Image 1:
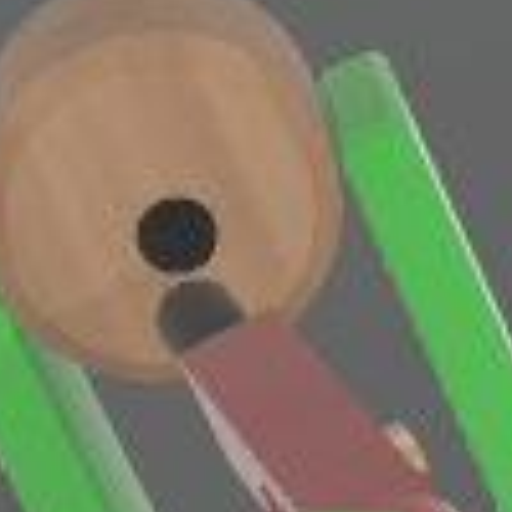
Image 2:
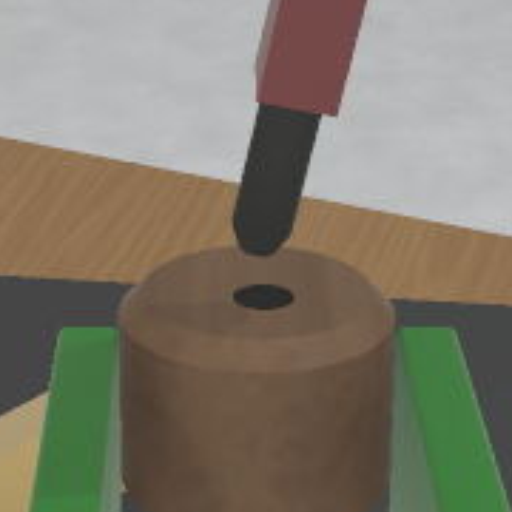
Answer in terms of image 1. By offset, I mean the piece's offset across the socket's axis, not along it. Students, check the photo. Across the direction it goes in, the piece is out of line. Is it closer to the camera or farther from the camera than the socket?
Farther

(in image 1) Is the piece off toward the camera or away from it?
away

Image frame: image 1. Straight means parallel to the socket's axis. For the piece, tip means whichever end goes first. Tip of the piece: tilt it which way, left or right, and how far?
12° to the right

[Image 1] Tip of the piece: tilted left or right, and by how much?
Left by 12°

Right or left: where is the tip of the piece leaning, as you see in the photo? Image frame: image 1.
left
